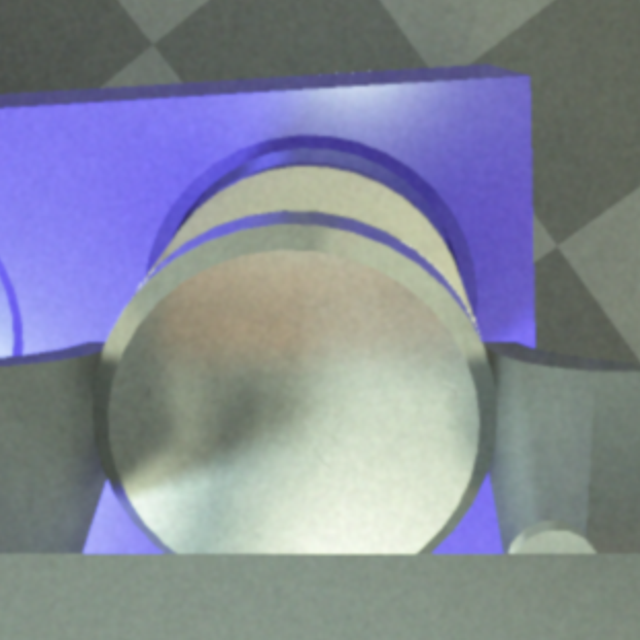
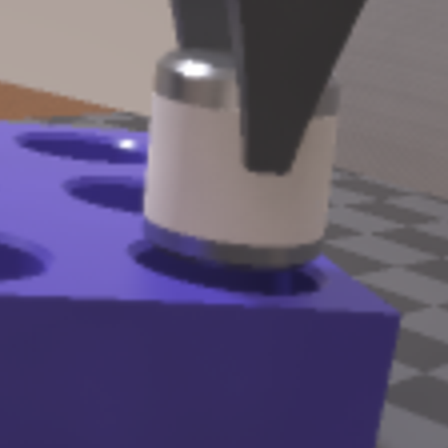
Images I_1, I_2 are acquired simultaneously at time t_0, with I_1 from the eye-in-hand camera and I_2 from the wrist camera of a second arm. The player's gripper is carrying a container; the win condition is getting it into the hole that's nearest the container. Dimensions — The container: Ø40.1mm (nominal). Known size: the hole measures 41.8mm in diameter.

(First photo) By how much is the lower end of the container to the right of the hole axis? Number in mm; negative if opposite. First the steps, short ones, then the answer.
Leading end at (310, 308), hole at (310, 302)
Gap along the axis ≈ 3.5 mm
Pushed straight in, it lands at (311, 301)
Its miss has a component of 0.8 px to the right
Scale that way ≈ 7.28 px/mm
Offset = 0.8 / 7.28 = 0.1 mm
Answer: 0.1
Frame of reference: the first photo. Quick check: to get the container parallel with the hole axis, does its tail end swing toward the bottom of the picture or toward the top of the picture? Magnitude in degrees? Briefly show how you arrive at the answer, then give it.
Leading end at (310, 308)
30 mm back along its center line: (299, 387)
If it were straight, that would be at (299, 378)
The difference has a component of 9.3 px toward the bottom of the picture
At about 8.84 px/mm, that's 9.3 / 8.84 = 1.1 mm
Its tail end leans asin(1.1 / 30) = 2° that way, so its leading end points toward the top of the picture
Answer: up, 2 degrees
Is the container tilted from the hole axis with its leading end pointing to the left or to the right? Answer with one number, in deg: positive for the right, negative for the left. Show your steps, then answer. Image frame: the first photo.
Leading end at (310, 308)
30 mm back along its center line: (299, 387)
If it were straight, that would be at (299, 378)
The difference has a component of 0.3 px to the left
At about 9.31 px/mm, that's 0.3 / 9.31 = 0.0 mm
Its tail end leans asin(0.0 / 30) = 0° that way
Answer: 0
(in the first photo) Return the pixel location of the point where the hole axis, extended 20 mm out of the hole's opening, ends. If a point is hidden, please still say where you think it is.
(304, 344)
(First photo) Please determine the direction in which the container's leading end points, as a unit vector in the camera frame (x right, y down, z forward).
[0.00, -0.30, 0.96]
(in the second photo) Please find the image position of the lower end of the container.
(231, 248)
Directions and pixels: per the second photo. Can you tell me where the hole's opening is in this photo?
(228, 263)
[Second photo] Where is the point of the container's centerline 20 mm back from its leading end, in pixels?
(240, 160)
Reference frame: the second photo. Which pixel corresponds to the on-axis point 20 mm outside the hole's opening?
(240, 176)
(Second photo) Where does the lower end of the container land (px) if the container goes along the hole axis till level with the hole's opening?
(228, 263)
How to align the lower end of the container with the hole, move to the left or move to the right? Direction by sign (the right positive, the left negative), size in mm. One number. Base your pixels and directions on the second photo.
-0.2
